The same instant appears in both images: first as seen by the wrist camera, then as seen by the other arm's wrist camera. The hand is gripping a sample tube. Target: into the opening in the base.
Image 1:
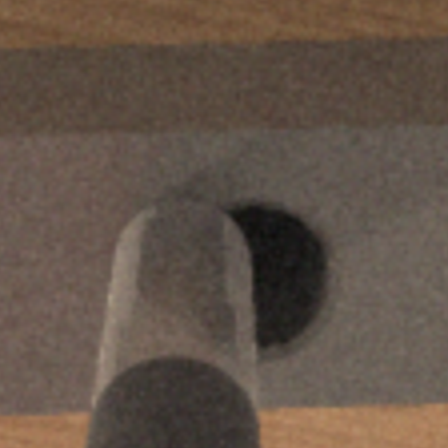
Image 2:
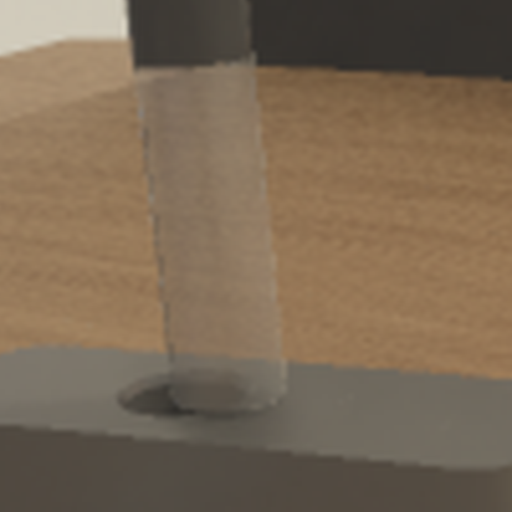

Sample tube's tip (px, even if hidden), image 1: (182, 264)
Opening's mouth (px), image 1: (255, 282)
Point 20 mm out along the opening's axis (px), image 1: (256, 337)
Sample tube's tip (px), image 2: (230, 399)
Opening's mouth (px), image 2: (185, 392)
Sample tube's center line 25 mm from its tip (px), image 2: (213, 248)
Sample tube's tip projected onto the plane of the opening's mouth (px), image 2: (230, 402)
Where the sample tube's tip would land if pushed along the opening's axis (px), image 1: (183, 262)
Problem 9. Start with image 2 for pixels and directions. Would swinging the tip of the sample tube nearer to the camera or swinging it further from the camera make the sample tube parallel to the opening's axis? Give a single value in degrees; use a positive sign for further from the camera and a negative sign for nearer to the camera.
0.5
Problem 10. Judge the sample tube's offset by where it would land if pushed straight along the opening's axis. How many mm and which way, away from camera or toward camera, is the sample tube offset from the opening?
7.3 mm toward the camera.
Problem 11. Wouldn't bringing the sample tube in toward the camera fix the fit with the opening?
No
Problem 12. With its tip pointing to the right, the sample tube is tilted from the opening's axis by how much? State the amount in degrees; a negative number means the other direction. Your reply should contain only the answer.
0.8
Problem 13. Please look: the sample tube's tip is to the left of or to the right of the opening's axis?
Right
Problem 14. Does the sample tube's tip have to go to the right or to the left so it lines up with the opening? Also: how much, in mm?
Left, 7.0 mm
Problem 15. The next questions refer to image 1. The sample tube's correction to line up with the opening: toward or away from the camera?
Away
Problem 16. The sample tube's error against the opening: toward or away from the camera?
Toward
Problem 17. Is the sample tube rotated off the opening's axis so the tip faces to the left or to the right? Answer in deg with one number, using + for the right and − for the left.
-0.9
